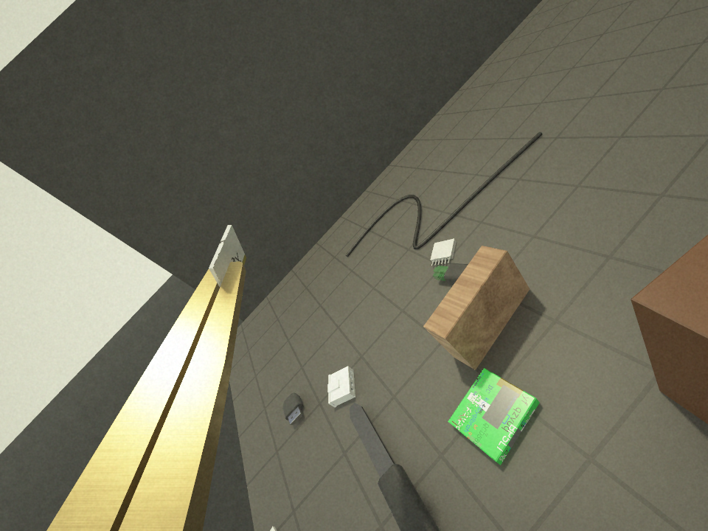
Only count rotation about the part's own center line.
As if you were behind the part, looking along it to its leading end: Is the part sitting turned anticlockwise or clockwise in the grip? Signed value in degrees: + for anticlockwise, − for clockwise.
+3

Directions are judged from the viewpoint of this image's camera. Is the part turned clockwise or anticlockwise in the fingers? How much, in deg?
Anticlockwise, 3°
